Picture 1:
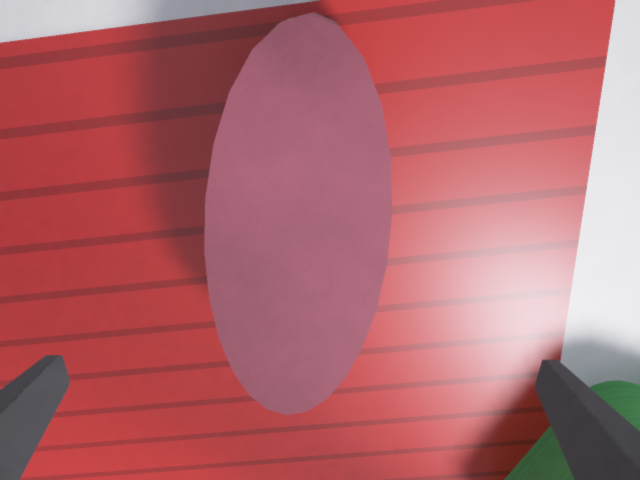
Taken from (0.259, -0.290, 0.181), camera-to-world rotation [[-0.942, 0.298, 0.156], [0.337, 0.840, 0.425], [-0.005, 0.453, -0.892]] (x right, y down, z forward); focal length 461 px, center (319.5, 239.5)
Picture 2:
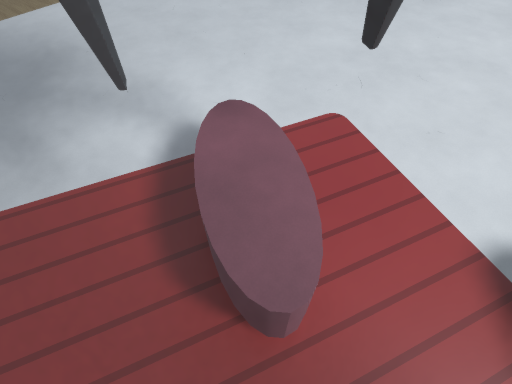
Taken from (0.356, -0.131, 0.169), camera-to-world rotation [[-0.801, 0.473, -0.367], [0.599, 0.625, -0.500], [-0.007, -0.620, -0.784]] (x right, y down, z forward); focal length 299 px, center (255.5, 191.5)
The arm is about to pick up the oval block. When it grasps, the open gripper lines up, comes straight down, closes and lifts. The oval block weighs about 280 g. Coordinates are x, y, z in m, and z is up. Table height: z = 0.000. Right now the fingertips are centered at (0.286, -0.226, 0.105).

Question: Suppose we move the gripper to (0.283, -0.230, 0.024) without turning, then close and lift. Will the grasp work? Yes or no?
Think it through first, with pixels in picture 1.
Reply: Open fingertips: (176, 203) and (453, 205)
Their height above the table: 0.024 m
Way in: clear.
The fingers overlap it by 0.019 m from their tips.
Width at the pads: 0.062 m
Once gripped, the pads press on it head-on.
Weight: about 280 g
Center of mass: (299, 230), 0.012 m horizontally from the middle of where it's gripped
The pads can hold that.
Answer: Yes
